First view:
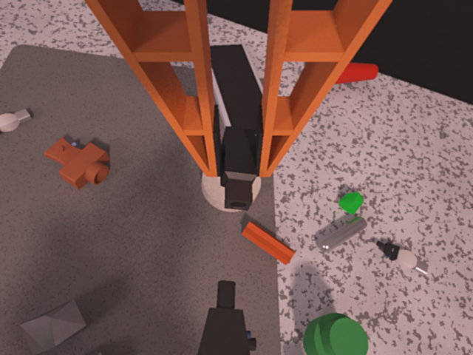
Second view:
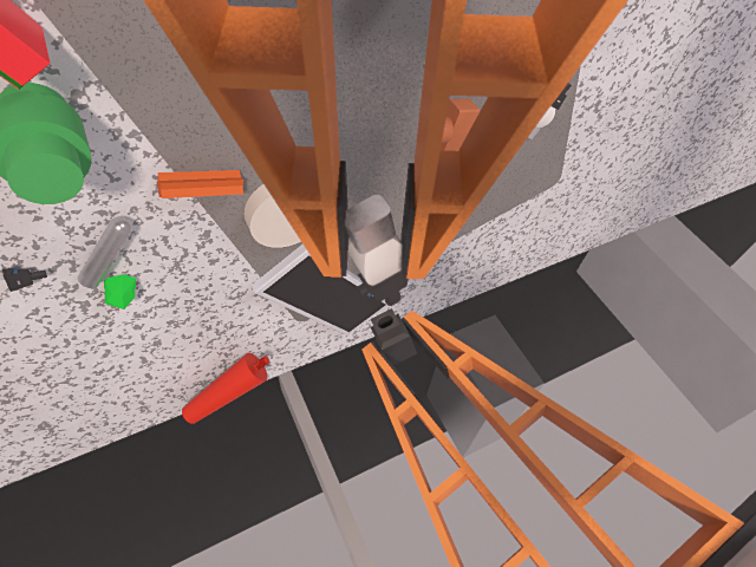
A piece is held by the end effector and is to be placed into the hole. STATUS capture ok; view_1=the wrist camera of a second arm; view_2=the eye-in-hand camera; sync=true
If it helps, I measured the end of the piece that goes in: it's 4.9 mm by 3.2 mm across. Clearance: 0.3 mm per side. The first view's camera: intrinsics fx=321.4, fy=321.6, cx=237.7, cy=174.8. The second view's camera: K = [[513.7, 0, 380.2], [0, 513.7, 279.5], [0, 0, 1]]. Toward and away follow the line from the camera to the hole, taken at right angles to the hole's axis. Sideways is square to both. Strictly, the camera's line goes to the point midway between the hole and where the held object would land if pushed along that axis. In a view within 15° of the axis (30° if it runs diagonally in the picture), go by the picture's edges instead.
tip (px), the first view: (226, 282)
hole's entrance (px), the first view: (238, 205)
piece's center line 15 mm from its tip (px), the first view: (223, 343)
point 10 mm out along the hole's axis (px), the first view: (238, 232)
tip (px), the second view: (393, 299)
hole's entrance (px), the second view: (385, 321)
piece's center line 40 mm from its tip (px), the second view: (369, 224)
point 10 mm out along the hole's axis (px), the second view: (379, 310)
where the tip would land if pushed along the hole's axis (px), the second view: (406, 332)
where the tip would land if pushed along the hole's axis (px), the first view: (228, 193)
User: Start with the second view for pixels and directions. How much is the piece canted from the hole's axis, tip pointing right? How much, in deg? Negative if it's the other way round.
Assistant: -2.1
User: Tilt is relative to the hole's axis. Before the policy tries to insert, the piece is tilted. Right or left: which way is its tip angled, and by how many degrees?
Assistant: Left, 2.1 degrees
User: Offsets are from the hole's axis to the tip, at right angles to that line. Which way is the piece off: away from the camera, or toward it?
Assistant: toward
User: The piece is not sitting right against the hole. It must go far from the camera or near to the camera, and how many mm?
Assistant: Far from the camera, by 6.9 mm.
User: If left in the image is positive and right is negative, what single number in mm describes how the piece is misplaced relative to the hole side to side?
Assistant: -5.2 mm
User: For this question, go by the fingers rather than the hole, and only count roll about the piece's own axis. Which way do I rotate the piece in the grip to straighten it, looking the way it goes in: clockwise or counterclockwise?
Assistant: clockwise
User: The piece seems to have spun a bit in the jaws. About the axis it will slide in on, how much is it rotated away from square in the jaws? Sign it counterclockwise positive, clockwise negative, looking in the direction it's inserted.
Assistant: 30.3°
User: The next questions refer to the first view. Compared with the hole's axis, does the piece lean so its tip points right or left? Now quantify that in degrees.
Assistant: right, 2.0 deg
